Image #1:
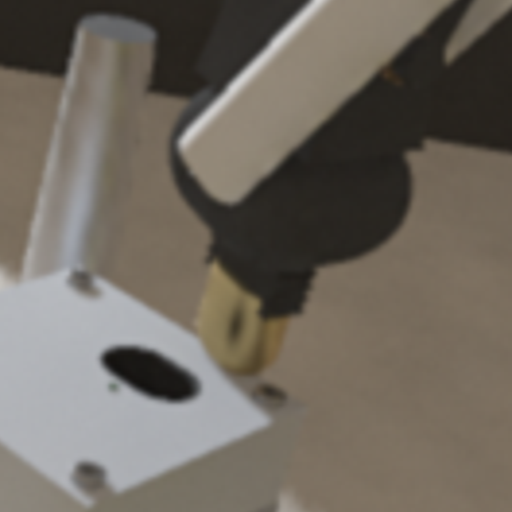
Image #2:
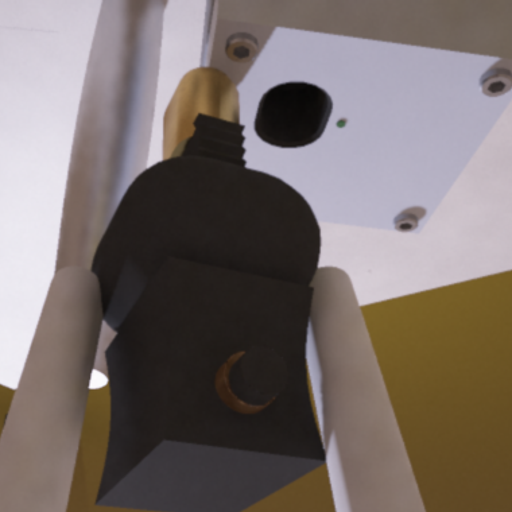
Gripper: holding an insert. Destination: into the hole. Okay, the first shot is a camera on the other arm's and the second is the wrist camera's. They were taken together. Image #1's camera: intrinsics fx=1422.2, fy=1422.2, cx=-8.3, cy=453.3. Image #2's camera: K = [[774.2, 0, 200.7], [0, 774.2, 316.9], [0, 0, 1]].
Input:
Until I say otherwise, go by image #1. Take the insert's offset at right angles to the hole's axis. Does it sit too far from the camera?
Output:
Yes.

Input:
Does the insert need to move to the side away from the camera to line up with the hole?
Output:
No

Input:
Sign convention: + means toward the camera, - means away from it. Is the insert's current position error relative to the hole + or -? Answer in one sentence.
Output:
The error is -.

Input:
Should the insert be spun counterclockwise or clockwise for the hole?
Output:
Counterclockwise

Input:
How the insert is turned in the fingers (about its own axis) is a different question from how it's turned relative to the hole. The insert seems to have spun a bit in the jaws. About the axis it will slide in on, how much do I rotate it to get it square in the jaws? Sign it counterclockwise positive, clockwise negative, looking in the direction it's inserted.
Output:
22°

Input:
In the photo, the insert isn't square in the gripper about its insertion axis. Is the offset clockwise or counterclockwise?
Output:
Clockwise

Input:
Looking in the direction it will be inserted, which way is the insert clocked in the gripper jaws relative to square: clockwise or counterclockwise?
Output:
Clockwise

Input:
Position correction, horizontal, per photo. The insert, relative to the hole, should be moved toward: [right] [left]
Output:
Left

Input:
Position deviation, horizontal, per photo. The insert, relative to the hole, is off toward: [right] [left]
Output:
Right

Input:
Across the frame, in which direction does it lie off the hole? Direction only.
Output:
right

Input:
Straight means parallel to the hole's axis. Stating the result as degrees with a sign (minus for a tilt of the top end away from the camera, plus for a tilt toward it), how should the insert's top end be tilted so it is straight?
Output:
-5°
